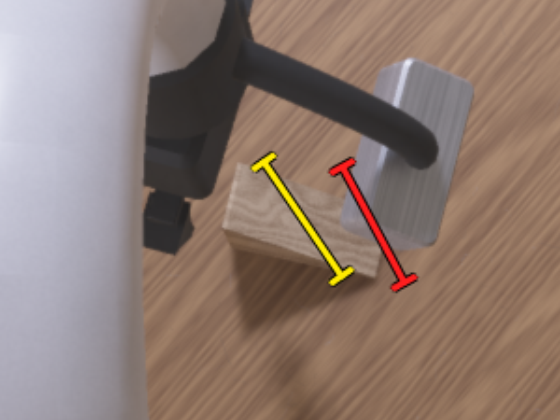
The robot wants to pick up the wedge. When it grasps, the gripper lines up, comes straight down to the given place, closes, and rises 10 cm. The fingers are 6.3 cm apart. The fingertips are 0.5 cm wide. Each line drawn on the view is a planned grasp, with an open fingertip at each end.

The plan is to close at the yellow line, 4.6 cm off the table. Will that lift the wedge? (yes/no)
no
